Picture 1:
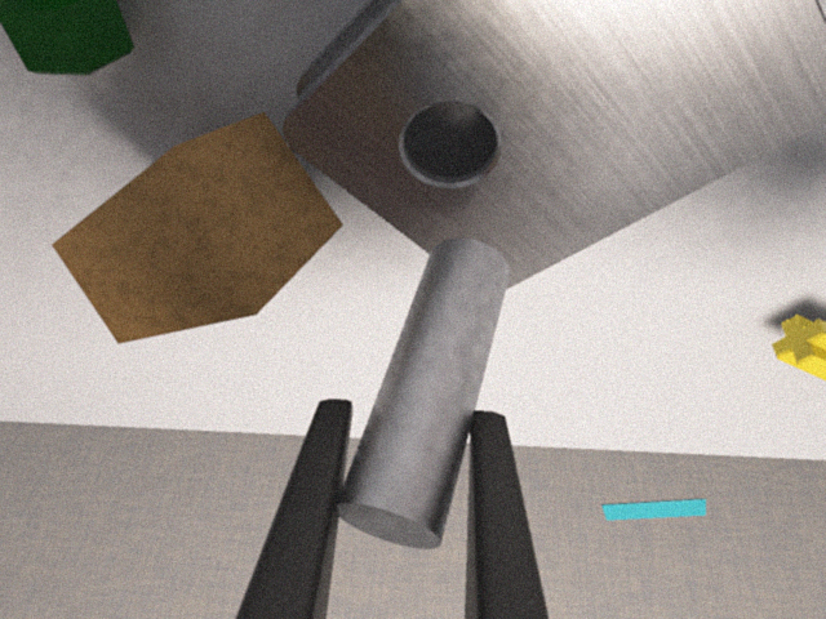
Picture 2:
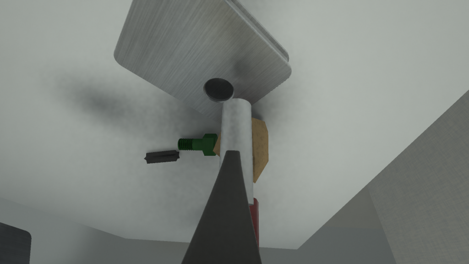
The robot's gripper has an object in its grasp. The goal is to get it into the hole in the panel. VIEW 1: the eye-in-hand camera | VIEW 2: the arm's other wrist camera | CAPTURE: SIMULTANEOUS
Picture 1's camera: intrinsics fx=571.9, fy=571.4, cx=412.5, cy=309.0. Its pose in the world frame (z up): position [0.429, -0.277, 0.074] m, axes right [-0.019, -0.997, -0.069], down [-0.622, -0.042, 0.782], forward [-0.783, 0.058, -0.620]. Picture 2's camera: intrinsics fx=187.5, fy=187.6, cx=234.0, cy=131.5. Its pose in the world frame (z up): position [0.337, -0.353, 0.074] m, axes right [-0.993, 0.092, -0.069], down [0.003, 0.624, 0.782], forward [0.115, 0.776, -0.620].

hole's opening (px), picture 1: [450, 147]
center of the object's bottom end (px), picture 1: [468, 267]
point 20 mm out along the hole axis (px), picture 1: [446, 217]
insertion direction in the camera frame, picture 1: [0.07, -0.78, 0.62]
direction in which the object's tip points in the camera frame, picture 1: [0.29, -0.77, 0.57]
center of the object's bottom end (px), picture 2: [236, 106]
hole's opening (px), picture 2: [218, 91]
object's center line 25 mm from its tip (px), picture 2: [236, 149]
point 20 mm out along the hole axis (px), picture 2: [214, 113]
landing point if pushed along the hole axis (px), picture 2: [238, 84]
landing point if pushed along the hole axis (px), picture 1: [469, 200]
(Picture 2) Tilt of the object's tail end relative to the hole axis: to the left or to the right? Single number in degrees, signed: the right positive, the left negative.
+4.5
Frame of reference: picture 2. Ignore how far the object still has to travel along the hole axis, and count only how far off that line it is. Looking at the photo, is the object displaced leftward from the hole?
No
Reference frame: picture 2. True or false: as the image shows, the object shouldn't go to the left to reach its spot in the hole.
False
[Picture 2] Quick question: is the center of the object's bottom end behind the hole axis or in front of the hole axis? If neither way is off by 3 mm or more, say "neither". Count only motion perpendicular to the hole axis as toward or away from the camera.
in front
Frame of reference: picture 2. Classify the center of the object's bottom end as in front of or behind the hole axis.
in front
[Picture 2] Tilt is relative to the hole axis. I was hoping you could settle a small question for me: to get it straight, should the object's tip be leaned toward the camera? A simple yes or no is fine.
No
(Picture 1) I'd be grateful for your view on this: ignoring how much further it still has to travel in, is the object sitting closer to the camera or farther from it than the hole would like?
farther
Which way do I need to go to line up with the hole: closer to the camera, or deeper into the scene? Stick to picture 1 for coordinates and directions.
Closer to the camera.
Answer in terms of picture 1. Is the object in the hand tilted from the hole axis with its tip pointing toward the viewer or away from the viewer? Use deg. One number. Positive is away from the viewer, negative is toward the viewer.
-1.5
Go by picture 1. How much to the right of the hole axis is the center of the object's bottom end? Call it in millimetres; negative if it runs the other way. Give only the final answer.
+4.3
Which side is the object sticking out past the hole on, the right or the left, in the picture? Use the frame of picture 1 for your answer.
right
